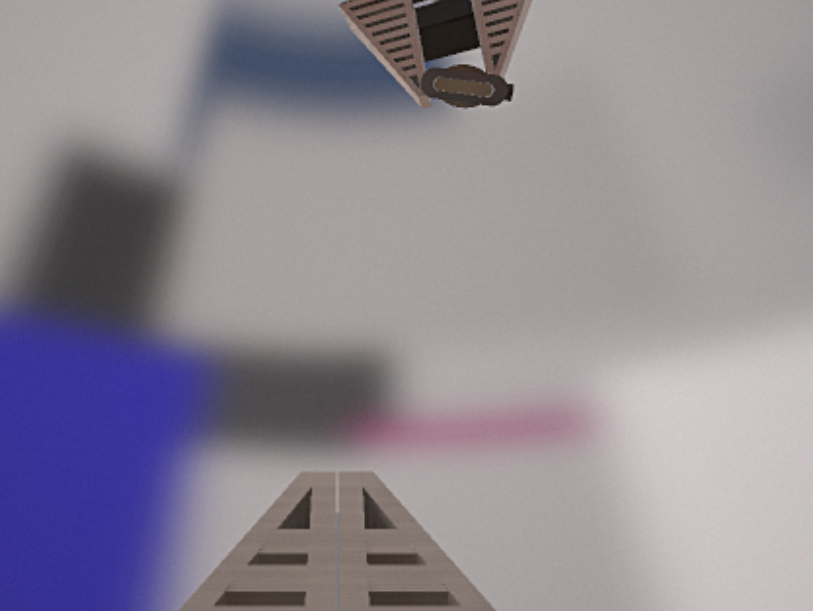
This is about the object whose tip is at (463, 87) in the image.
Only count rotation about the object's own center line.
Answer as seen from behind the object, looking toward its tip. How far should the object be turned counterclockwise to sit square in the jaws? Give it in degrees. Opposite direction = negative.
-21

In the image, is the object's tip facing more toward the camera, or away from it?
toward

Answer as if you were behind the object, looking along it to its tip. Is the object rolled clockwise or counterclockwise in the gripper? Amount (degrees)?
counterclockwise, 21 degrees

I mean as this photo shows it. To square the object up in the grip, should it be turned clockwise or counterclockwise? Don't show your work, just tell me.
counterclockwise

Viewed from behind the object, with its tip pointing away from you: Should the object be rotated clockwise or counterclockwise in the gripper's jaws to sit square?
clockwise
